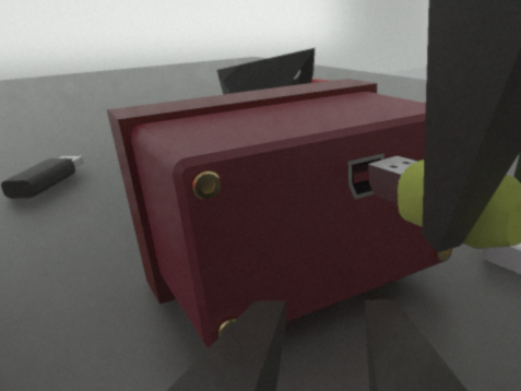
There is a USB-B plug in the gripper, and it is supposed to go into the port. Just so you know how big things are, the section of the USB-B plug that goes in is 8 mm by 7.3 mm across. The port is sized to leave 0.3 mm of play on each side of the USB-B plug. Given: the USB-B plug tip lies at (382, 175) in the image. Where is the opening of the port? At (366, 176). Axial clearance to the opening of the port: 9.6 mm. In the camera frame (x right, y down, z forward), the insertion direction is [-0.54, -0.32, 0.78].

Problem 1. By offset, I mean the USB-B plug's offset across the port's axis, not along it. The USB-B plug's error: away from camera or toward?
Toward the camera.
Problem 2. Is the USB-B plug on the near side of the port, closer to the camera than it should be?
Yes
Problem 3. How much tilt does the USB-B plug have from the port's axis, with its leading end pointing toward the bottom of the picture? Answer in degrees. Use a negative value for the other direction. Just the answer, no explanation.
3
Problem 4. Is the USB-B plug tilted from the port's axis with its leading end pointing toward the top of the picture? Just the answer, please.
No
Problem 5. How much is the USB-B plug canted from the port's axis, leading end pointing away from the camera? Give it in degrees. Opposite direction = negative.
-2
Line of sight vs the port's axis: 39 degrees
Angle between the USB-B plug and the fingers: 70 degrees
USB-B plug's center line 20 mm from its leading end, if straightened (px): (447, 201)
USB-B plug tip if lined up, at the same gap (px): (391, 187)
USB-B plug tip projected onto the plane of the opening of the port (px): (358, 165)
